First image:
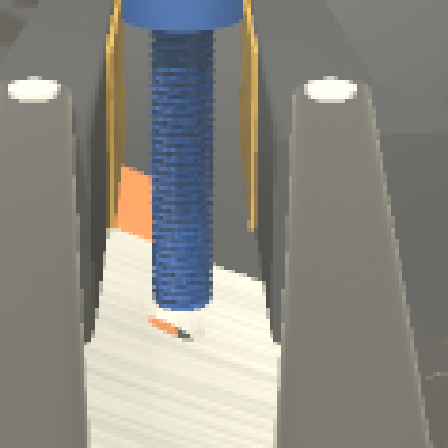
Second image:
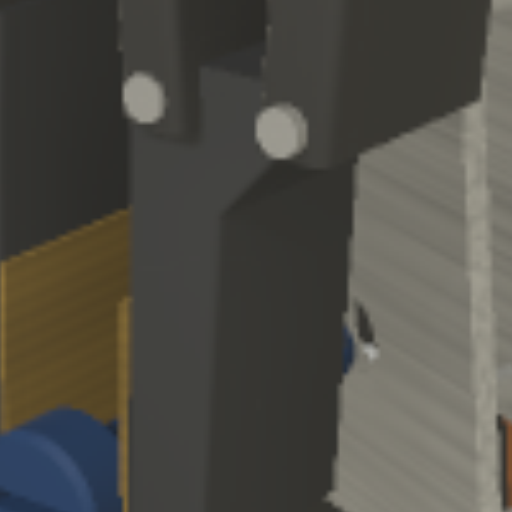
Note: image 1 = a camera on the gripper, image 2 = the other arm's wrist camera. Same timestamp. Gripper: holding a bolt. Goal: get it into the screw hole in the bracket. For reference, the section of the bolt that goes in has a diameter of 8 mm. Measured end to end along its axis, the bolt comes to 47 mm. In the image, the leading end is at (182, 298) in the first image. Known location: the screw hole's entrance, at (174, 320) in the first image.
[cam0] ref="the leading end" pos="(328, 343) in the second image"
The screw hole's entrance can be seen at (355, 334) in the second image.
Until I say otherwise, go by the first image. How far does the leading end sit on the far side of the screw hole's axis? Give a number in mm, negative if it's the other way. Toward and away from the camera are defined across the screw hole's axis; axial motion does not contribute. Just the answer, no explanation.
-0.1

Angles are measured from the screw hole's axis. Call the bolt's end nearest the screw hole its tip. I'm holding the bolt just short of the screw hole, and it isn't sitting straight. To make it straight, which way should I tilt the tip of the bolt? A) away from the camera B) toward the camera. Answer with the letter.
B

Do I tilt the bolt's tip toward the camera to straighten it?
Yes.

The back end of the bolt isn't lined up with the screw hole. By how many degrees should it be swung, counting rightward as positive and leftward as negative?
+23°

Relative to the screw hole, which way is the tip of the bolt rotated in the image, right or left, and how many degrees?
Right, 23 degrees
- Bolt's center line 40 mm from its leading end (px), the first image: (182, 12)
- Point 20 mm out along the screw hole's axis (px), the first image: (238, 196)
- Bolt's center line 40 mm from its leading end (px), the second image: (79, 482)
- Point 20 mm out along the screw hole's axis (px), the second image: (192, 382)
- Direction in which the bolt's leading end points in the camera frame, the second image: [0.49, -0.18, 0.85]
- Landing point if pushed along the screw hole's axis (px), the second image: (357, 335)
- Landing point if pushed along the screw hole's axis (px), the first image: (170, 319)

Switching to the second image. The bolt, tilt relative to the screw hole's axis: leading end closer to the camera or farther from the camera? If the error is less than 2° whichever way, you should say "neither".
Farther

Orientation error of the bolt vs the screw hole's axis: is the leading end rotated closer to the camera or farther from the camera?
Farther

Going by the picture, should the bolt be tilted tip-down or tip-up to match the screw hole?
tip-down

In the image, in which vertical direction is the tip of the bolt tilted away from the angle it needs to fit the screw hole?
Up
